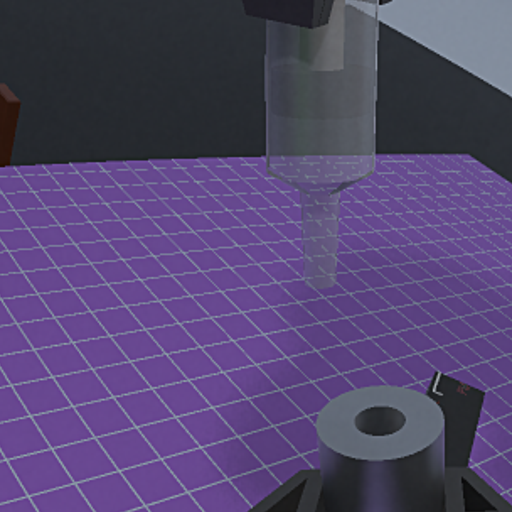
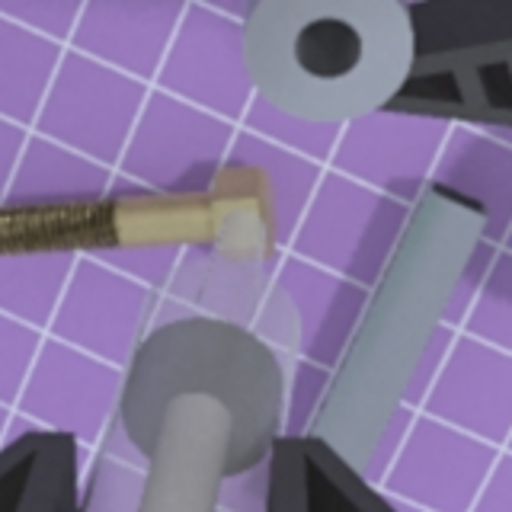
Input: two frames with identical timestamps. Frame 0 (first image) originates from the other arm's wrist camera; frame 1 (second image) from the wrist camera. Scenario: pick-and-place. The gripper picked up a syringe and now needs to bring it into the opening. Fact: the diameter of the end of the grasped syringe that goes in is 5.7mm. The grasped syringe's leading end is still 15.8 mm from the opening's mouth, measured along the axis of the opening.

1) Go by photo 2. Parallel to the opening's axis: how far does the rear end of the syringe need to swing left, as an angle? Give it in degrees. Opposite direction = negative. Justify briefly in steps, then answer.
Tip at (244, 227)
30 mm back along its center line: (200, 409)
If it were straight, that would be at (238, 415)
The difference has a component of 37.4 px left
At about 11.27 px/mm, that's 37.4 / 11.27 = 3.3 mm
Its rear end leans asin(3.3 / 30) = 6° that way, so its tip points right
So: -6
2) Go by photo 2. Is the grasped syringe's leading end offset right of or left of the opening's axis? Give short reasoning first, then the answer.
Tip at (244, 227), opening at (328, 48)
Gap along the axis ≈ 15.8 mm
Pushed straight in, it lands at (246, 148)
Its miss has a component of 82.7 px left
Scale that way ≈ 9.1 px/mm
Offset = 82.7 / 9.1 = 9.1 mm
So: Left
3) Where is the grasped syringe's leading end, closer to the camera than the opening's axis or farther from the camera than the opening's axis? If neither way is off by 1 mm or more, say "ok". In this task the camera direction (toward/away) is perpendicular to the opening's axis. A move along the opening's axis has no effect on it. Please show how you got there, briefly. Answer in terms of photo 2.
Photo 2: tip at (244, 227), opening at (328, 48)
Photo 1: tip at (320, 283), opening at (379, 420)
Let g be the gap along the axis, d the offset away from photo 2's camera, and s the offset to the right in photo 2
s ≈ -9.1 mm
In photo 2 it looks 18.0 mm out along the axis: 0.46 g + 0.88 d + 0.05 s = 18.0
In photo 1 it looks 20.7 mm out along the axis: 0.82 g + 0.24 d - 0.53 s = 20.7
Solving: g = 15.6 mm, d = 12.8 mm
So: Farther
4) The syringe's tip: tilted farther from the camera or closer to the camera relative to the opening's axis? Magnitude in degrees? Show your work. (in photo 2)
Tip at (244, 227)
30 mm back along its center line: (200, 409)
If it were straight, that would be at (238, 415)
The difference has a component of 5.5 px closer to the camera
At about 8.57 px/mm, that's 5.5 / 8.57 = 0.6 mm
Its rear end leans asin(0.6 / 30) = 1° that way, so its tip points farther from the camera
So: Farther, 1°
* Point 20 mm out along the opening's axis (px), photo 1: (373, 296)
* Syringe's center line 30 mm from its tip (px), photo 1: (321, 79)
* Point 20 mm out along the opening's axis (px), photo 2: (333, 143)
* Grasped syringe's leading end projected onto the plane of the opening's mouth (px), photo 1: (327, 373)
